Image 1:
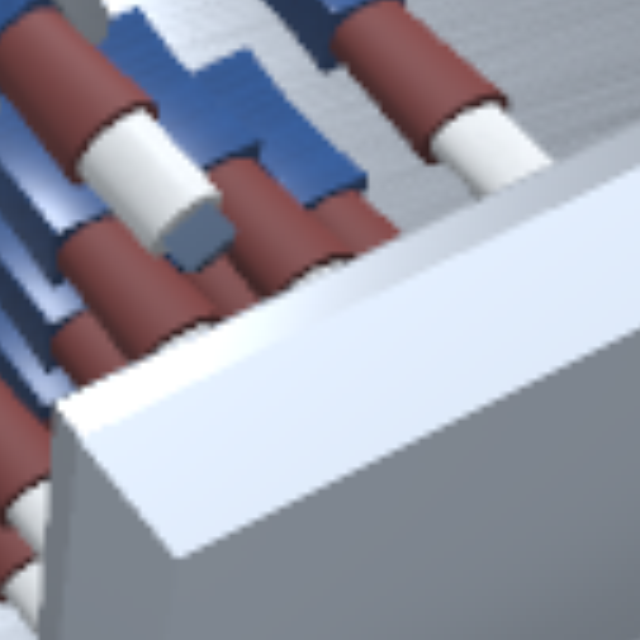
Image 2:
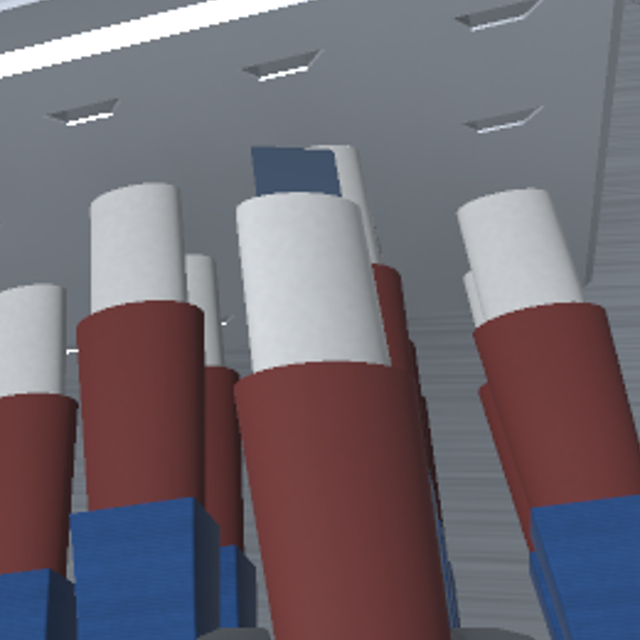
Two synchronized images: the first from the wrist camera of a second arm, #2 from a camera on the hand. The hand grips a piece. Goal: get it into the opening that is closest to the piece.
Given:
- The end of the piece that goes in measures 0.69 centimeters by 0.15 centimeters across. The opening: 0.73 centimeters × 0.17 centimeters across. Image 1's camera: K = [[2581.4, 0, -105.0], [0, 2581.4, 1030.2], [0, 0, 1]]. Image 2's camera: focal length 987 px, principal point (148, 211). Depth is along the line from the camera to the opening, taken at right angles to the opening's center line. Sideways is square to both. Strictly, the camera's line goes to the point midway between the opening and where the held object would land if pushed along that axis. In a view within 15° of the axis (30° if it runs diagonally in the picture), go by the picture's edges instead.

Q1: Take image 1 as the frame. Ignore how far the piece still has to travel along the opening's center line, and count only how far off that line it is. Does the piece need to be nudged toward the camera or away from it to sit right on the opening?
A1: Away from it
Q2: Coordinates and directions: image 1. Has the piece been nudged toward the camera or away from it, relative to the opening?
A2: Toward it
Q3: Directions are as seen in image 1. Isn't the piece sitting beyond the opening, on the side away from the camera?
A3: No
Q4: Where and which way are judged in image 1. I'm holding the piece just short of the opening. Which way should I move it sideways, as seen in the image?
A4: Left.
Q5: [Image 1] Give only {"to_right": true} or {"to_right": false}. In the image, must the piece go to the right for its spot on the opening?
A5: {"to_right": false}
